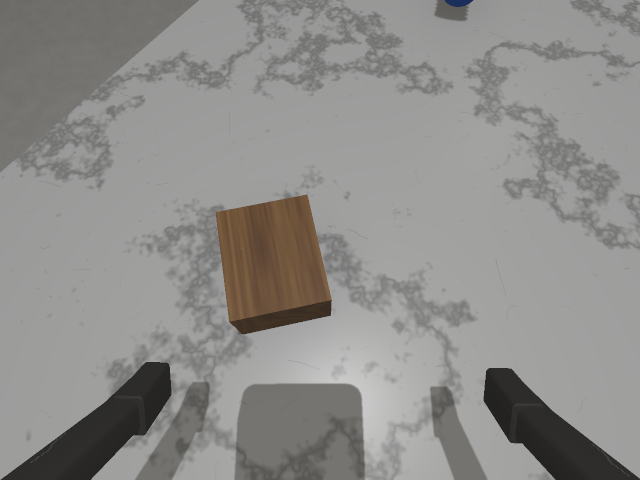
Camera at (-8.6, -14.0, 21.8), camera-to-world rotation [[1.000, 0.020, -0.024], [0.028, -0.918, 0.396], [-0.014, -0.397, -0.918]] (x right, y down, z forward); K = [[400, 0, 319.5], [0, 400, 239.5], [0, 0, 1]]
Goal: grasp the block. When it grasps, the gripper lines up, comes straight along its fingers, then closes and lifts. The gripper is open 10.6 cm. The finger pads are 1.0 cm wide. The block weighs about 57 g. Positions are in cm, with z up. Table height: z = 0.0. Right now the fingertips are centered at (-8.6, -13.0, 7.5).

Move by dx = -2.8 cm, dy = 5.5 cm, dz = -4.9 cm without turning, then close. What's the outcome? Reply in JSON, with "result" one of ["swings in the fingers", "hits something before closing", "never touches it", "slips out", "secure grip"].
{"result": "secure grip"}

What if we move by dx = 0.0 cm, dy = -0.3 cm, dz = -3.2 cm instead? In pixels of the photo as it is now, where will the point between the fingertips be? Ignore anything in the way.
(326, 396)

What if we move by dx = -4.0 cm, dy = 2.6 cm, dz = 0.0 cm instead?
(219, 302)

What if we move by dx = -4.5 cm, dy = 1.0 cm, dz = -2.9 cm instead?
(220, 359)

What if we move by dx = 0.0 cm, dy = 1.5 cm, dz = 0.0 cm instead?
(327, 336)

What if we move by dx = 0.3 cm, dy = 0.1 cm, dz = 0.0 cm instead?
(335, 377)

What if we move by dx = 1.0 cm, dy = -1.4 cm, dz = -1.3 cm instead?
(353, 427)

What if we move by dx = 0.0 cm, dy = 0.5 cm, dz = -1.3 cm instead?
(326, 369)

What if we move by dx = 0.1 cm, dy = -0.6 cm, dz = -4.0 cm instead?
(328, 403)
